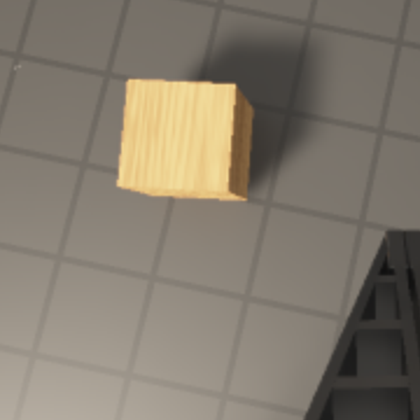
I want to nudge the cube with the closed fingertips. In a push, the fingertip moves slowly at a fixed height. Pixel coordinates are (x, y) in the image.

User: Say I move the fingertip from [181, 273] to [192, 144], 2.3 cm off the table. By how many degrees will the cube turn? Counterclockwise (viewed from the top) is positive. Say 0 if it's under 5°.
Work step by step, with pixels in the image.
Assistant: In the image, it goes mostly up.
The center of mass is at [191, 144].
The push's line passes through the center of mass.
Pushing up, through the center of mass, slides it with almost no turn.
Answer: 0
